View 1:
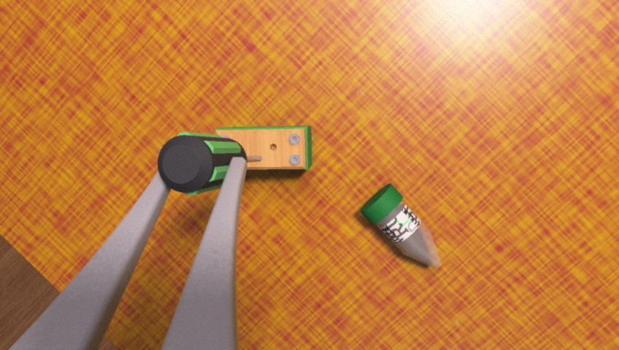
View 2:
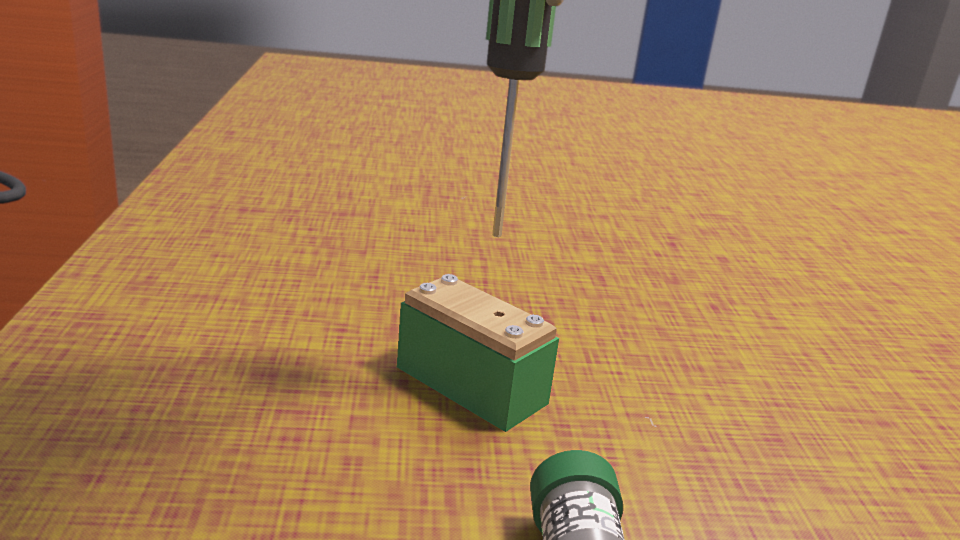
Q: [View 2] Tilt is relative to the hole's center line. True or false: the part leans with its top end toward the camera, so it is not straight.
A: False
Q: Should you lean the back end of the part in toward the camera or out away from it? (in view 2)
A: toward
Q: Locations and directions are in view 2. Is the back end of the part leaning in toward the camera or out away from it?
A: away
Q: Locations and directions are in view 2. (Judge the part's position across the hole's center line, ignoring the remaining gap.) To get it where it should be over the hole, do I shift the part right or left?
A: right
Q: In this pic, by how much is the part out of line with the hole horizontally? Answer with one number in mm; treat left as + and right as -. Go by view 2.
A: +3.7 mm
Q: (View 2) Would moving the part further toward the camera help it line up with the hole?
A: No
